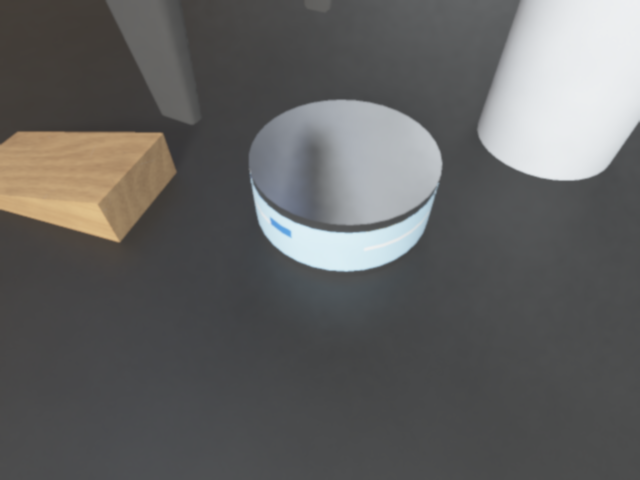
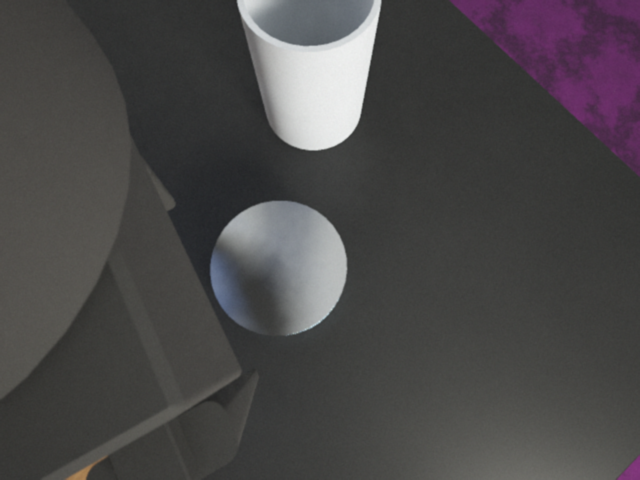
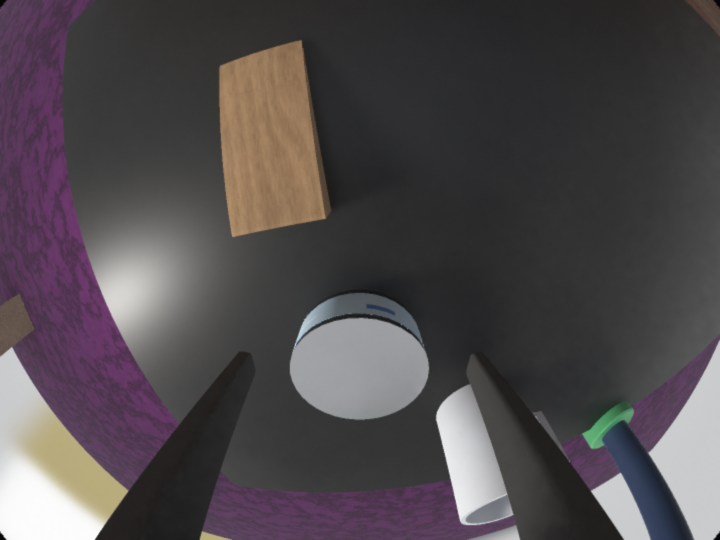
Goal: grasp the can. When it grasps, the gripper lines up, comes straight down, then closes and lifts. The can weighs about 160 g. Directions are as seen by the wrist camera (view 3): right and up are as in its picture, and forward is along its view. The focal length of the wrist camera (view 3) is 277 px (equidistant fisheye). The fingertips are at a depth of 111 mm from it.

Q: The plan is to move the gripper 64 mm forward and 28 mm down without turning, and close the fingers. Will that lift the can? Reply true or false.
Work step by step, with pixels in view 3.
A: Open fingertips: (290, 371) and (430, 372)
Their height above the table: 21 mm
Way in: clear.
The fingers overlap it by 14 mm from their tips.
Width at the pads: 83 mm
Once gripped, the pads press on it about 5° from head-on.
Weight: about 160 g
Center of mass: (359, 359), 10 mm horizontally from the middle of where it's gripped
The pads can hold that.
Answer: true

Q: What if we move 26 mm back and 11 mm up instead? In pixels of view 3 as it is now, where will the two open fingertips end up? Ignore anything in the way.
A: (225, 354) and (497, 355)

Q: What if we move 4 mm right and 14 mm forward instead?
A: (270, 353) and (464, 353)
